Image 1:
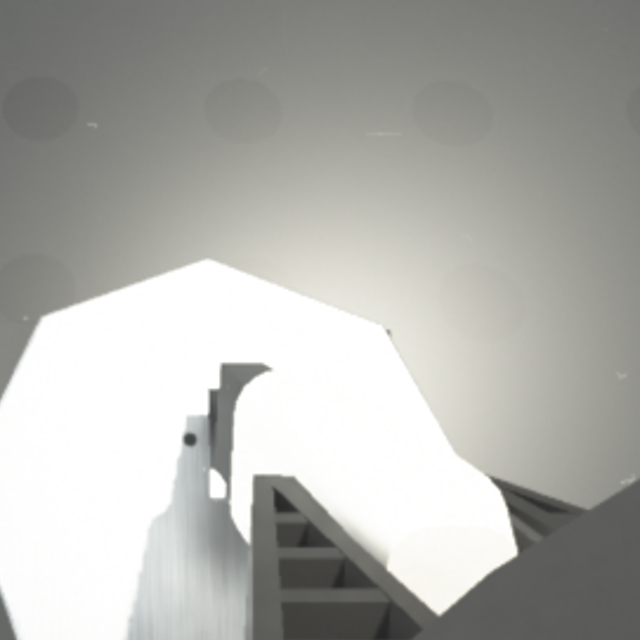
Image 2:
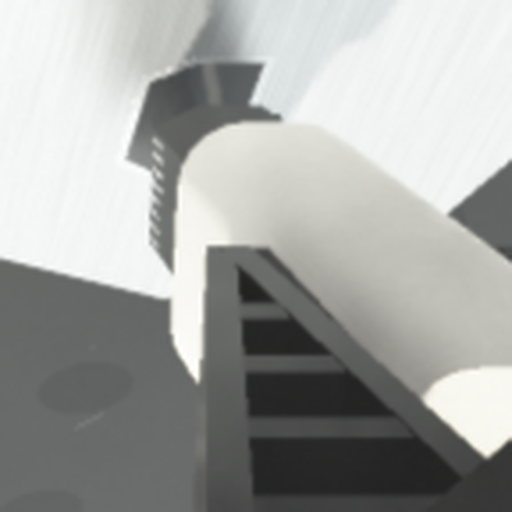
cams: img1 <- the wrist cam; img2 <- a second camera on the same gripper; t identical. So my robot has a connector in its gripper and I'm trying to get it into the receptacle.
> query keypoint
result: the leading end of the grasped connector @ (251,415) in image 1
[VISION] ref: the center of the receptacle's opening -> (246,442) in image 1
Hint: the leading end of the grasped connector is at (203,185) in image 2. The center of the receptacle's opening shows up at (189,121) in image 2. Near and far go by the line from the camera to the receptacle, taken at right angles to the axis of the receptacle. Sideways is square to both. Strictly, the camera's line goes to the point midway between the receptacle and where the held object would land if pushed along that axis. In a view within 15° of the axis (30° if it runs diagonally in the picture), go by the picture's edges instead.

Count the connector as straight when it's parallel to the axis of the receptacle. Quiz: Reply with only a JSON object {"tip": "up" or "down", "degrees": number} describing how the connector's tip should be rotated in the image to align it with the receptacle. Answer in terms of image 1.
{"tip": "down", "degrees": 34}
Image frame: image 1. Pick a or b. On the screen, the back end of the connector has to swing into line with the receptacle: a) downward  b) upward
b
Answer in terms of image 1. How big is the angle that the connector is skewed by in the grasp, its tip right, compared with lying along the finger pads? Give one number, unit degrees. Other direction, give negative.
0
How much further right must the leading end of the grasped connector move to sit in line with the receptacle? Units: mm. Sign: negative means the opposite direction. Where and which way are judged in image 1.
0
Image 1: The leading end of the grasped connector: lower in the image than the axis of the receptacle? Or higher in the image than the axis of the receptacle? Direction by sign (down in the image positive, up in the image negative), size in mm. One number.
-2
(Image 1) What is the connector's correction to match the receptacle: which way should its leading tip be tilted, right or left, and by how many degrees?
Right, 3 degrees
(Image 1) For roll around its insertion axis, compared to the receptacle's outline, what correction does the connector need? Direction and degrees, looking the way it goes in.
Clockwise 2°
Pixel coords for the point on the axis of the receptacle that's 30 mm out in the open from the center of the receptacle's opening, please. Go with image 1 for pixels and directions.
(294,372)
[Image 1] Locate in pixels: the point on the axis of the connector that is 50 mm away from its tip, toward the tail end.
(403,571)
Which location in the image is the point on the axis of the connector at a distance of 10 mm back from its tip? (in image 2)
(235,220)
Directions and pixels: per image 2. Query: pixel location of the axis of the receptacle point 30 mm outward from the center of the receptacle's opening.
(286,399)
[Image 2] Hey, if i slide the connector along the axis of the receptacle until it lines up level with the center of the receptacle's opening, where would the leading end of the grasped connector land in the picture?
(186,135)
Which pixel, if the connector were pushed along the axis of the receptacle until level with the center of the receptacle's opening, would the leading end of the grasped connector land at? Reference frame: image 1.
(243,427)
